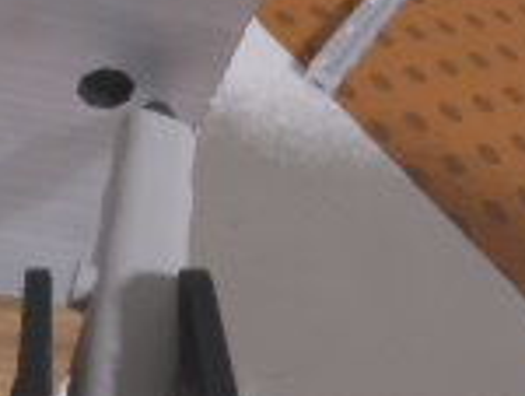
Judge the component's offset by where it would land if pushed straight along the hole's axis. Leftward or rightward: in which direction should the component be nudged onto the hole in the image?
Leftward

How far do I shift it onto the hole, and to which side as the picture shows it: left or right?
6.0 mm to the left

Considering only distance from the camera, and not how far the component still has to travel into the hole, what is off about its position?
It is too far from the camera

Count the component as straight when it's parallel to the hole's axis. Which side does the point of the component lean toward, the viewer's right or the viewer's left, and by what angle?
The viewer's right, 9°

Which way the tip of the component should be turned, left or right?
It should be turned to the left.

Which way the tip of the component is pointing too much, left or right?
It points too much to the right.

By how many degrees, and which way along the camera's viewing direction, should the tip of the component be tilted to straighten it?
12° toward the camera

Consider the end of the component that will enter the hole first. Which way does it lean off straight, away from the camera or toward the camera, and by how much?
Away from the camera, 12°

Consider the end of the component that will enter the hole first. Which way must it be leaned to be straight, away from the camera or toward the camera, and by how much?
Toward the camera, 12°
